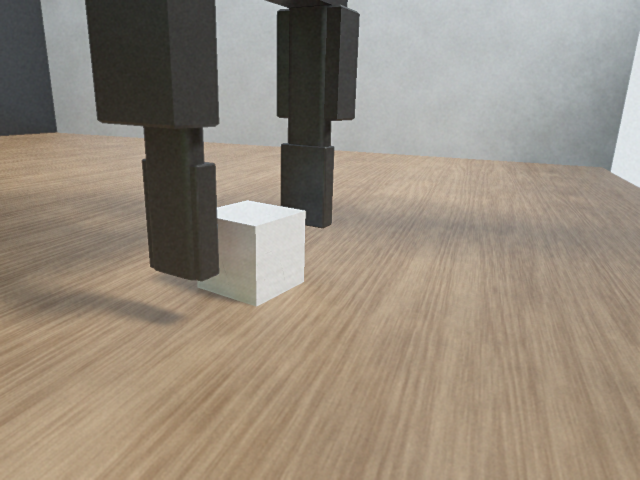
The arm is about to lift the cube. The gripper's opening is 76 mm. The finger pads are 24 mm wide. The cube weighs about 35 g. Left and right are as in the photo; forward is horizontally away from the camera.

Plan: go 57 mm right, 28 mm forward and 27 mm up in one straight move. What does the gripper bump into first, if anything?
The cube
